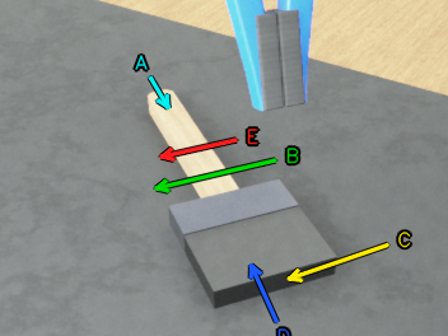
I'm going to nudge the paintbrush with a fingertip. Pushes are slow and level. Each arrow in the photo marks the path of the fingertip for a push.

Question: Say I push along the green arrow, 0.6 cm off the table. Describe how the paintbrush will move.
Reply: It slides, and turns counterclockwise by about 35° (seen from above).
